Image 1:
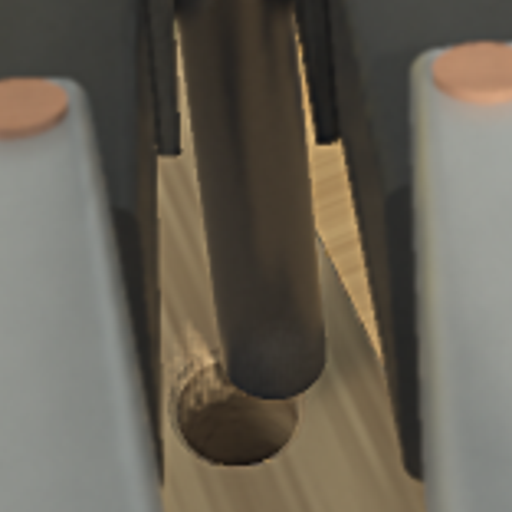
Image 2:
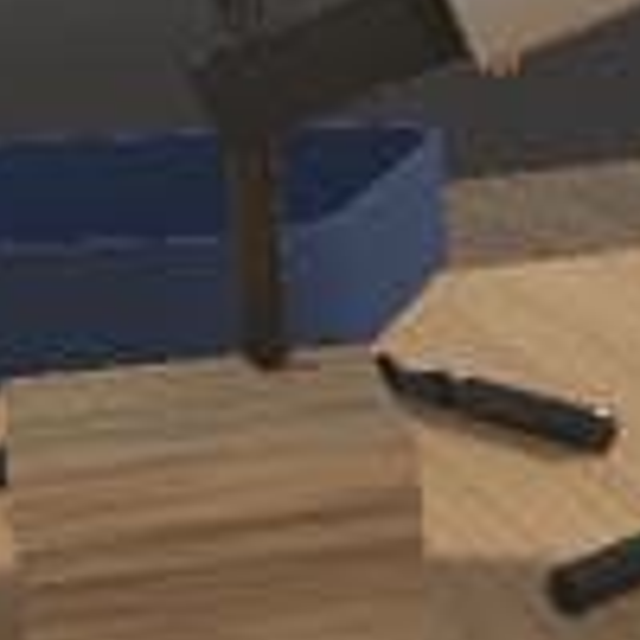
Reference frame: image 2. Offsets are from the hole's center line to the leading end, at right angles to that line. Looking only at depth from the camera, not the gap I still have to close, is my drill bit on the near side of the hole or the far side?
It's on the far side.

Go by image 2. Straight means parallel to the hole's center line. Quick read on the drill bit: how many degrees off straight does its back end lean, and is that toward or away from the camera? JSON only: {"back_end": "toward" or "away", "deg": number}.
{"back_end": "toward", "deg": 1.6}

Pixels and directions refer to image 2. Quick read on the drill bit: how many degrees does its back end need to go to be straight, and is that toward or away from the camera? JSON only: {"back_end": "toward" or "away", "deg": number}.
{"back_end": "away", "deg": 1.6}

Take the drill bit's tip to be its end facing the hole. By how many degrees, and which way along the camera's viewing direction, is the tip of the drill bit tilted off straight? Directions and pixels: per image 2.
1.6° away from the camera

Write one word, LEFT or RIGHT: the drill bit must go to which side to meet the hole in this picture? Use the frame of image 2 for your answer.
RIGHT
